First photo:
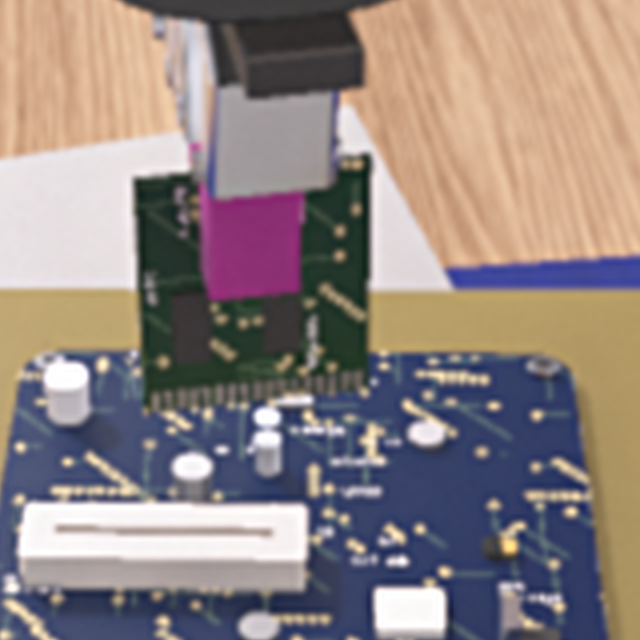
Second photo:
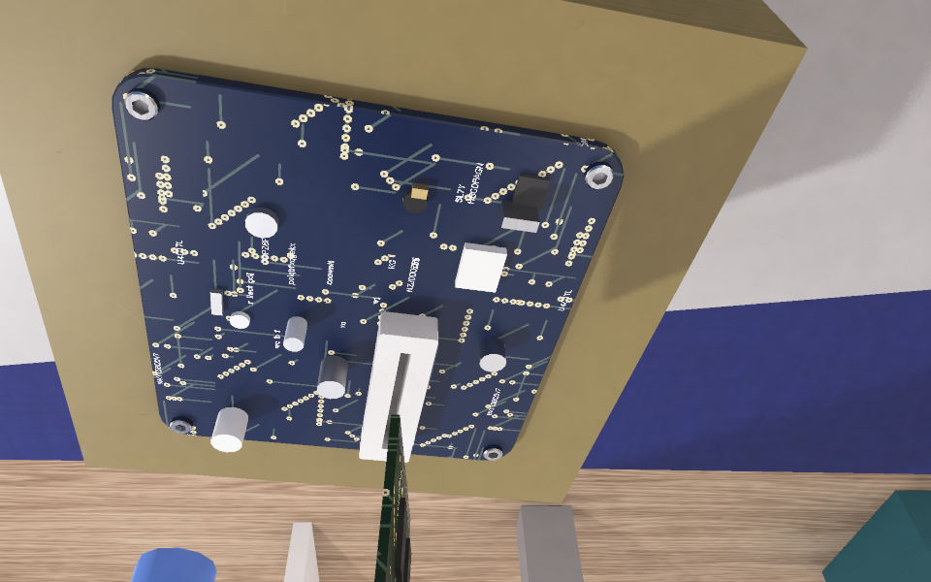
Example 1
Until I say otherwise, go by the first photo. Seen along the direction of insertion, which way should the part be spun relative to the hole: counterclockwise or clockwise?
It should be spun clockwise.
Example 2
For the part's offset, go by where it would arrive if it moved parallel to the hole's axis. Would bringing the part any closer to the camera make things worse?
Yes
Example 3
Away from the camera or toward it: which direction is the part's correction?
Away from the camera.
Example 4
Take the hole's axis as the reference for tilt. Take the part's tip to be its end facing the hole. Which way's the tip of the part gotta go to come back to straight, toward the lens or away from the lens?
Away
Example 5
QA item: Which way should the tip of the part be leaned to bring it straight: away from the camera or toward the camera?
The tip should be leaned 2° away from the camera.
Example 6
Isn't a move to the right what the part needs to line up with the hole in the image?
No
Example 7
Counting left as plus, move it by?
15.8 mm
